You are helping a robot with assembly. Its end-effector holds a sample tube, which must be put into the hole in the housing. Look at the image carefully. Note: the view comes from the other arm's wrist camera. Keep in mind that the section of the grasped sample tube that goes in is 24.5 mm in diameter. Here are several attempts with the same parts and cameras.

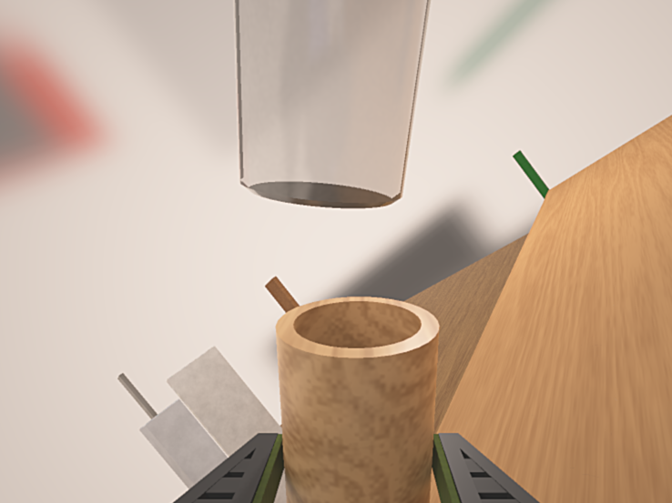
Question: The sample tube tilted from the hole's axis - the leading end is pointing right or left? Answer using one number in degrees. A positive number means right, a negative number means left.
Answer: -5
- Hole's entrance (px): (357, 320)
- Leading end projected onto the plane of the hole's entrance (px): (327, 348)
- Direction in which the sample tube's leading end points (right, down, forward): [-0.10, 0.92, 0.37]

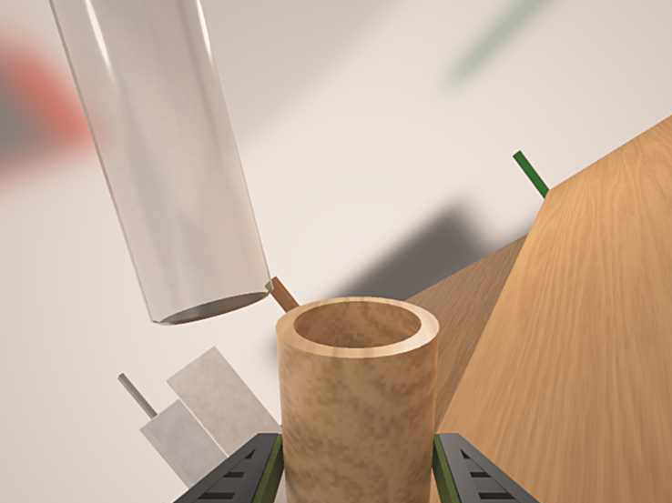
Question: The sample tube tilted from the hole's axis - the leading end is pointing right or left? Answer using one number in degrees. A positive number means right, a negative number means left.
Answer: 10
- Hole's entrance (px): (357, 320)
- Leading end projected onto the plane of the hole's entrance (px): (218, 318)
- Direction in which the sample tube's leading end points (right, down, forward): [0.20, 0.97, 0.15]

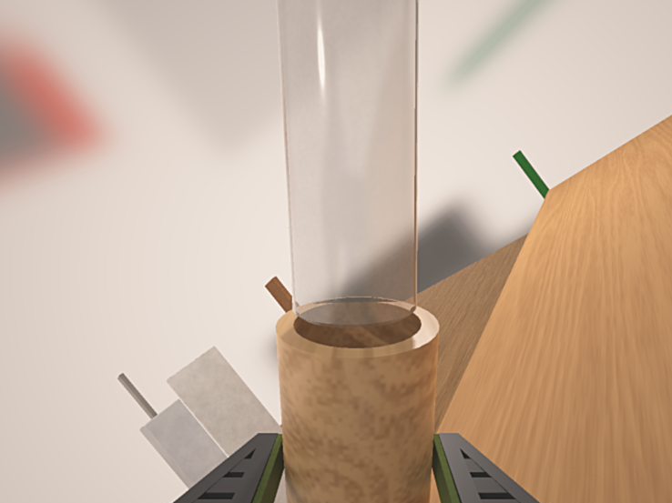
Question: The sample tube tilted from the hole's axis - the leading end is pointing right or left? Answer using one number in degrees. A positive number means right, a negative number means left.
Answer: 1
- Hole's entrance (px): (357, 320)
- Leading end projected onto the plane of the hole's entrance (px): (355, 324)
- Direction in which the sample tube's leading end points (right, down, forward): [0.02, 0.99, 0.17]

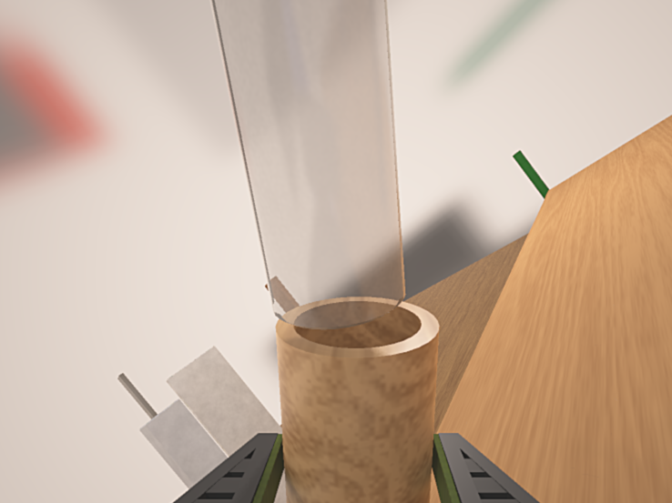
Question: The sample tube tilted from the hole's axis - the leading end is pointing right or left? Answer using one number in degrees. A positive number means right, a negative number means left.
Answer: 6
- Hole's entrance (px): (357, 320)
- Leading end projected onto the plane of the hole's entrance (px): (340, 333)
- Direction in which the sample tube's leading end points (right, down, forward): [0.10, 0.94, 0.32]

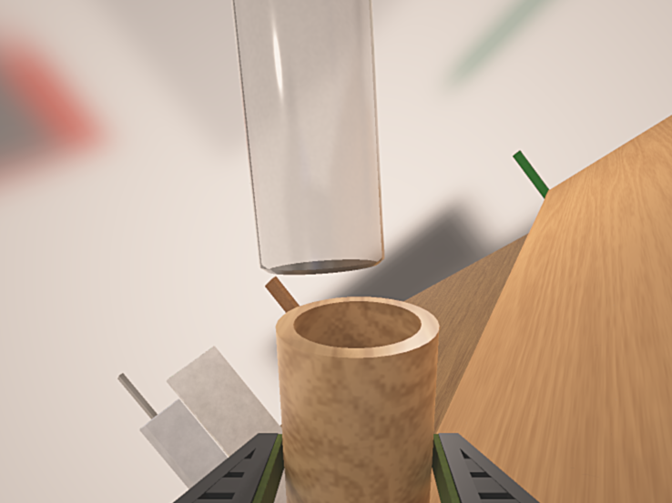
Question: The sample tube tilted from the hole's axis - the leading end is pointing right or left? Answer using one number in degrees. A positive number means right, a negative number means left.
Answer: 3
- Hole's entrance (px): (357, 320)
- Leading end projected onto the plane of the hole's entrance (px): (325, 322)
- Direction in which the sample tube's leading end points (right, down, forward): [0.06, 0.99, 0.15]

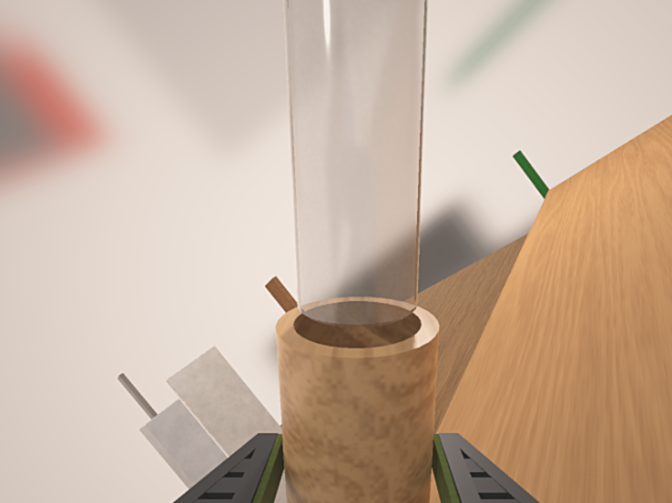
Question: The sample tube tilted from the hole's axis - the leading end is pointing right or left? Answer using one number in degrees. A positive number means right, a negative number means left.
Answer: 0
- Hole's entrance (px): (357, 320)
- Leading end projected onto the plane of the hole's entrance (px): (357, 320)
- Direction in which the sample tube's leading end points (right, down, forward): [0.00, 0.97, 0.23]

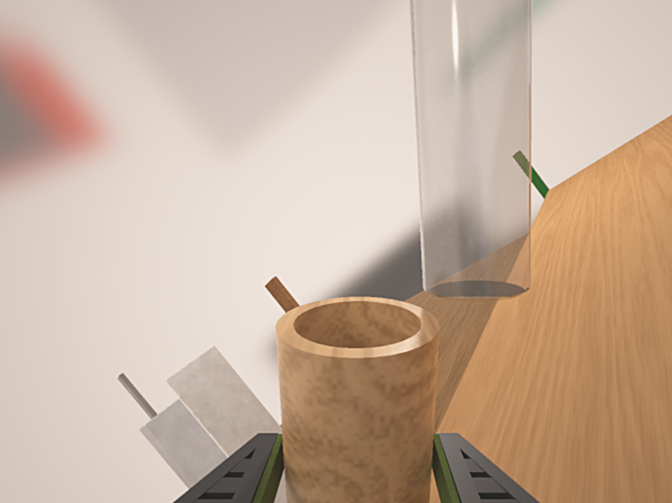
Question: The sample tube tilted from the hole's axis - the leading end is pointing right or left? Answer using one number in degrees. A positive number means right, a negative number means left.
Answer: 5
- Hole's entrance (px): (357, 320)
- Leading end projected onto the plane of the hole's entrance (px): (473, 302)
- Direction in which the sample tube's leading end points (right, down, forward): [0.08, 0.98, 0.17]

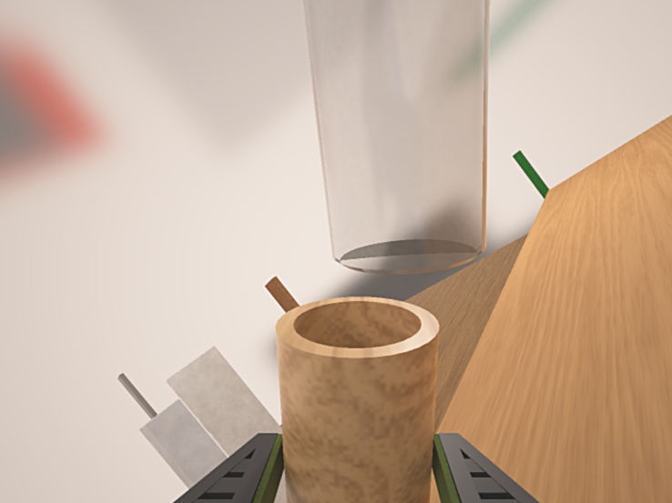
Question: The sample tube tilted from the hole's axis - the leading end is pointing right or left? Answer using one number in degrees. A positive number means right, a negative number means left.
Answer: 5
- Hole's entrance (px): (357, 320)
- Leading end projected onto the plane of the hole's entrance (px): (404, 346)
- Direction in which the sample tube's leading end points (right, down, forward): [0.09, 0.95, 0.29]
